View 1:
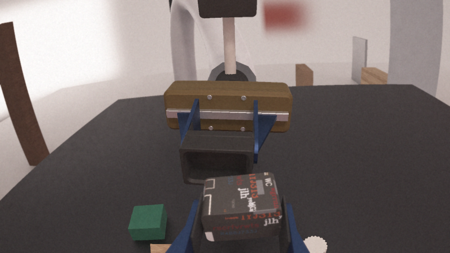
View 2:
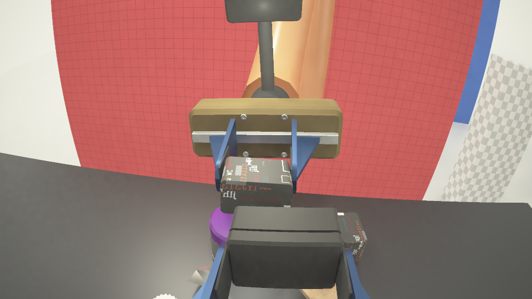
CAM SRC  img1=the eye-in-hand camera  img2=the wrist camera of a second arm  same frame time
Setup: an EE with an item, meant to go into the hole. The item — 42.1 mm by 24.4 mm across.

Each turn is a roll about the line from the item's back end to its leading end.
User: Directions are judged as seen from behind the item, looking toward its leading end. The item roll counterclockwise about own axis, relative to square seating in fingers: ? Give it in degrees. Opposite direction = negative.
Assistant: 6
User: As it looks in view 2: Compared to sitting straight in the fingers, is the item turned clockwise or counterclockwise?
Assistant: clockwise
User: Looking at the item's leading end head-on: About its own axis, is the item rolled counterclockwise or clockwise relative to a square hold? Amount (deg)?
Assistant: clockwise, 6°
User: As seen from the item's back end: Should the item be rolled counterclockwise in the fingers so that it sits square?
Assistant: no
